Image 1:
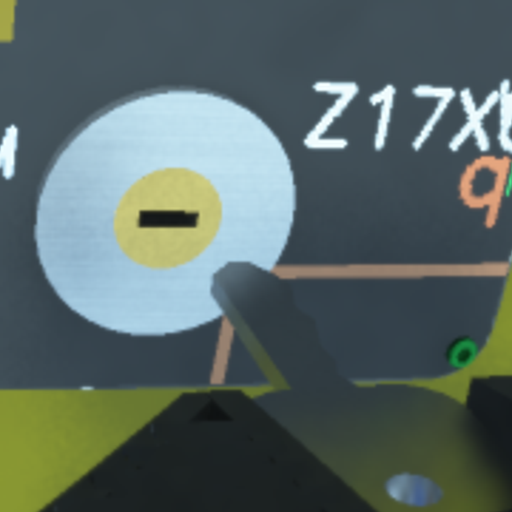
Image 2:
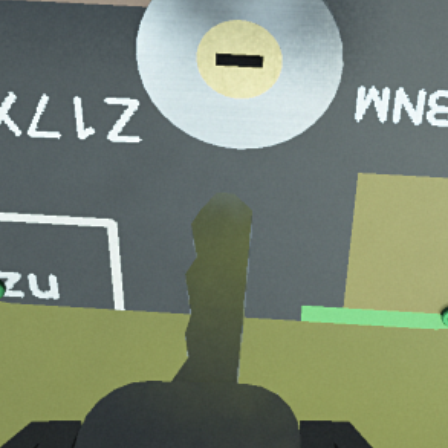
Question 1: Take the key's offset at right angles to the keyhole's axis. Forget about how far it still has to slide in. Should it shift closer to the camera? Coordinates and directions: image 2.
Yes
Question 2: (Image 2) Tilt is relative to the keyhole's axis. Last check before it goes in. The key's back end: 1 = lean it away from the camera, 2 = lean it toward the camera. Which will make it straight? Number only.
2
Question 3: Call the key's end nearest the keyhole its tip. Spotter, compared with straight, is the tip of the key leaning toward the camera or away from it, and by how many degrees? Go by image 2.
Toward the camera, 5.3°
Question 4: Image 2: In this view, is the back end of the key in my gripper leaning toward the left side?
No
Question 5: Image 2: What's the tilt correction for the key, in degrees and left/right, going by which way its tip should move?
2.0° right
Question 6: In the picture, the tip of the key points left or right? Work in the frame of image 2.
left
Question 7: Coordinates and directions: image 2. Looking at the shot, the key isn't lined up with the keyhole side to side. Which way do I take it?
Left
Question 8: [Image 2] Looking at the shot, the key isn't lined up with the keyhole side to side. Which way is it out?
Right
